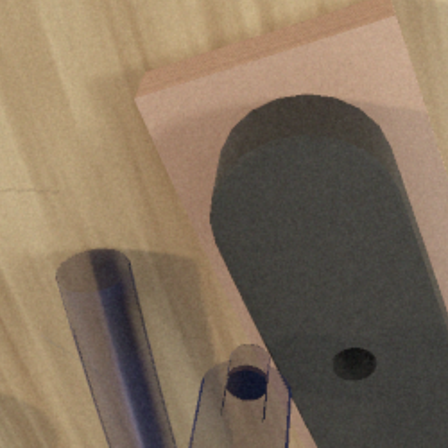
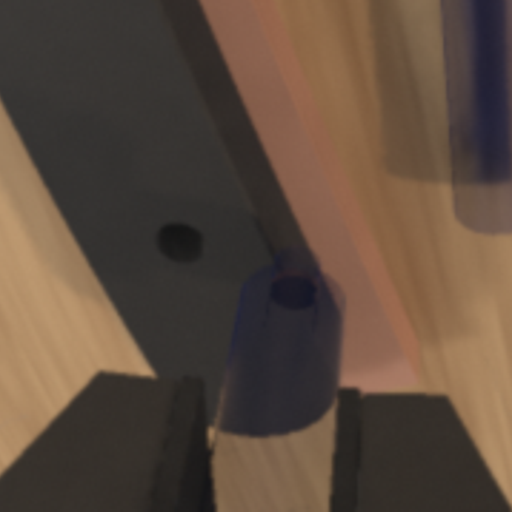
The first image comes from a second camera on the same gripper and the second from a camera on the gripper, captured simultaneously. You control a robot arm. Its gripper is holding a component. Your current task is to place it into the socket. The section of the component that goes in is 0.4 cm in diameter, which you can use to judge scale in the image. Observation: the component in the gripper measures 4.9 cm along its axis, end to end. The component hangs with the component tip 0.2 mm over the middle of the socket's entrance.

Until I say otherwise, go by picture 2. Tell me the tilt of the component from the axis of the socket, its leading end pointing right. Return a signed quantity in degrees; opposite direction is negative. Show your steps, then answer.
Leading end at (298, 261)
20 mm back along its center line: (276, 436)
If it were straight, that would be at (268, 430)
The difference has a component of 9.1 px right
At about 14.44 px/mm, that's 9.1 / 14.44 = 0.6 mm
Its tail end leans asin(0.6 / 20) = 2° that way, so its leading end points left
Answer: -2

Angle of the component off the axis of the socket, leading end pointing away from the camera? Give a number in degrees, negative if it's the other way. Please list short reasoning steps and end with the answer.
Leading end at (298, 261)
20 mm back along its center line: (276, 436)
If it were straight, that would be at (268, 430)
The difference has a component of 3.6 px away from the camera
At about 8.9 px/mm, that's 3.6 / 8.9 = 0.4 mm
Its tail end leans asin(0.4 / 20) = 1° that way, so its leading end points towards the camera
Answer: -1
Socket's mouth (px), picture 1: (354, 364)
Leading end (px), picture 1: (250, 358)
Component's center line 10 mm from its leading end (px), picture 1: (241, 428)
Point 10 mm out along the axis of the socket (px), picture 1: (359, 436)
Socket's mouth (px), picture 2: (180, 243)
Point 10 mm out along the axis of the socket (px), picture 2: (154, 317)
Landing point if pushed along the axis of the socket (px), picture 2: (298, 260)
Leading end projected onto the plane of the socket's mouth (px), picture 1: (250, 356)
